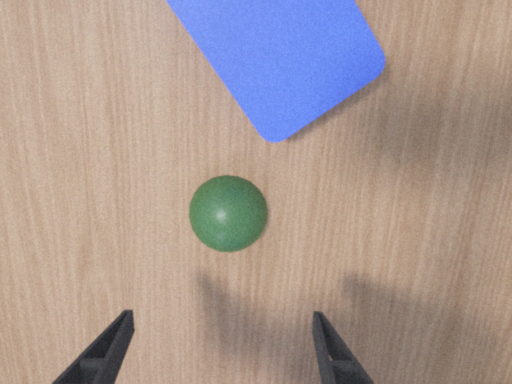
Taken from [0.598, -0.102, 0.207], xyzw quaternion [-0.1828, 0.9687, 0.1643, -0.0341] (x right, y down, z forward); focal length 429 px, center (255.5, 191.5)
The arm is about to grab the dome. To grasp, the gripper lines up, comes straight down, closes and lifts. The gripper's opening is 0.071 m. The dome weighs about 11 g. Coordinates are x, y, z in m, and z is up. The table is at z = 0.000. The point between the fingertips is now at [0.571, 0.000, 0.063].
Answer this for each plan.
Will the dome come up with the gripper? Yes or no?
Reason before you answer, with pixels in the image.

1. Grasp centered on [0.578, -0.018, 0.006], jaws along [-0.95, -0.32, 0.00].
Open fingertips: [159, 215] and [299, 221]
Their height above the table: 0.006 m
Way in: clear.
The fingers overlap it by 0.015 m from their tips.
Width at the pads: 0.038 m
Once gripped, the pads press on it about 20° from head-on.
Weight: about 11 g
Center of mass: [227, 218], 0.001 m horizontally from the middle of where it's gripped
The pads can hold that.
Answer: Yes
